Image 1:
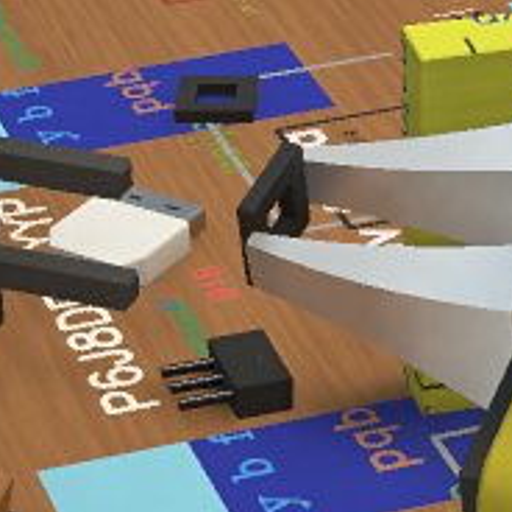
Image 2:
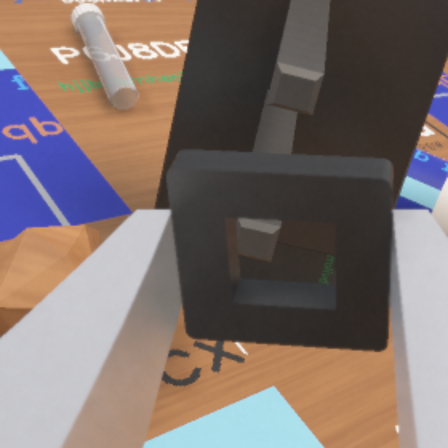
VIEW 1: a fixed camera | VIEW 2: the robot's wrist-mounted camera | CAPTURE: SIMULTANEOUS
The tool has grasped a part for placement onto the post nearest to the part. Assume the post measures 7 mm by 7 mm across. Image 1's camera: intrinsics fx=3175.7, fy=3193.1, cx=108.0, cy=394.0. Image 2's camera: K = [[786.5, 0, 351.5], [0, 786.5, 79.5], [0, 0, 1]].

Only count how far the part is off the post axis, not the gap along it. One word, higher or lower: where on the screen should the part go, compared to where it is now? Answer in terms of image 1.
higher
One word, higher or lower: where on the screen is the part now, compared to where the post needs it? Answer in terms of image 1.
lower
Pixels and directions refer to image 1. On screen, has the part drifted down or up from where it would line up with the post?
Down
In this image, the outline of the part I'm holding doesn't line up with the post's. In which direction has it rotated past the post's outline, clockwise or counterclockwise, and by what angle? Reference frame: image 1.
Counterclockwise, 15°.
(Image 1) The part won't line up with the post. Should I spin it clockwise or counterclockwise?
Spin it 15° clockwise.
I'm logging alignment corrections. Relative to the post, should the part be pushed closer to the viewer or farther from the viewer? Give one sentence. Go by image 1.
It should be pushed closer to the viewer.
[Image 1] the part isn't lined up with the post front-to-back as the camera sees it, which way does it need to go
forward, toward the camera
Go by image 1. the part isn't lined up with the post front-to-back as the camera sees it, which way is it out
back, away from the camera
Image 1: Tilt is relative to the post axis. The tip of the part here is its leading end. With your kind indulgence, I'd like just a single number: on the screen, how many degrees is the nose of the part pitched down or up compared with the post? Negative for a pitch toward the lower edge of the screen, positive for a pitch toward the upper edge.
+5°
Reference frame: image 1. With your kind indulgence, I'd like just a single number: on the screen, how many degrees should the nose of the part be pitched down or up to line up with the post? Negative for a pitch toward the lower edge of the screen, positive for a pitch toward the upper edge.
-5°
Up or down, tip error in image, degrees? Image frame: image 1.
Up 5°
